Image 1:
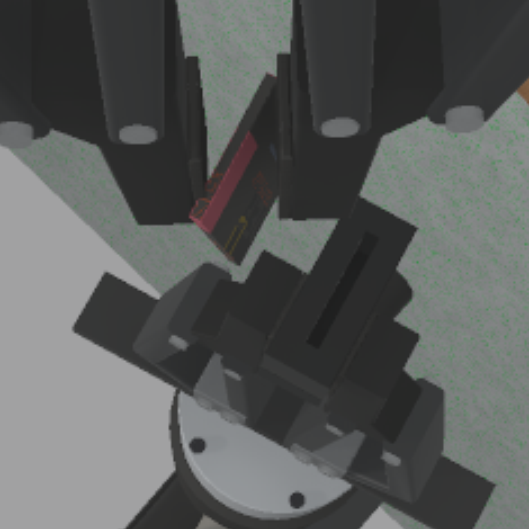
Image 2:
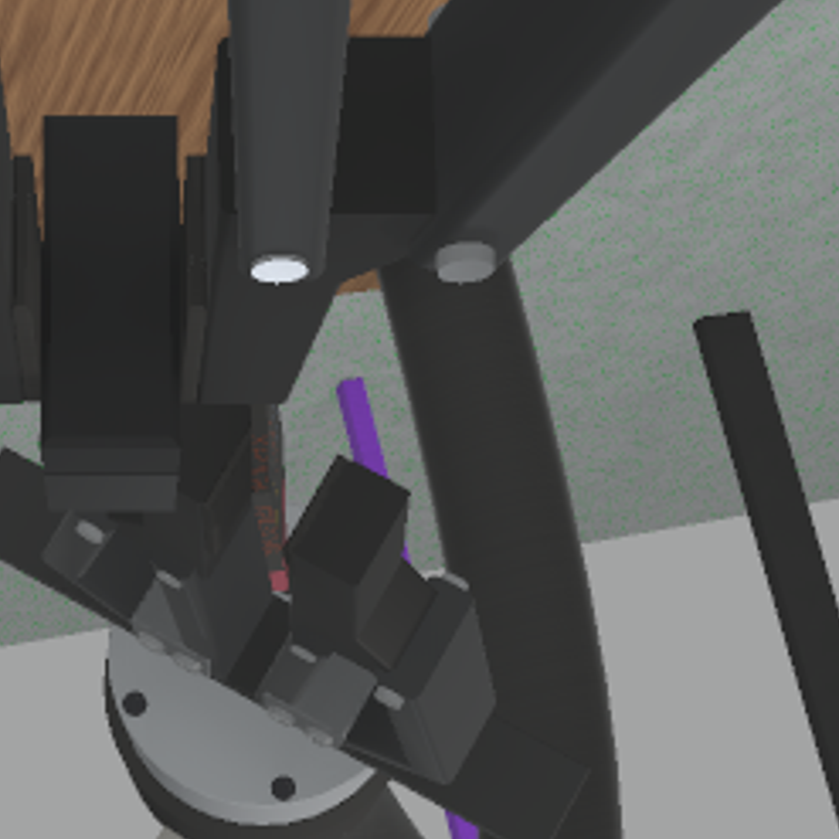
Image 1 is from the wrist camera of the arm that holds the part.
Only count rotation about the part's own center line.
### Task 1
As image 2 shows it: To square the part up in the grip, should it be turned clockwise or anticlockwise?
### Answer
Clockwise
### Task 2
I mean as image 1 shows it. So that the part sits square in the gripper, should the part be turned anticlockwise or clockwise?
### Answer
Anticlockwise
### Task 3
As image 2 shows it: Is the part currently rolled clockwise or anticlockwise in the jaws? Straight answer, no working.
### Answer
Anticlockwise
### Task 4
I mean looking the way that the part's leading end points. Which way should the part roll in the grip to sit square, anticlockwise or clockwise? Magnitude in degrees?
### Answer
Anticlockwise, 30.8°
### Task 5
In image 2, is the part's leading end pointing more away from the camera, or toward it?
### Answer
Toward
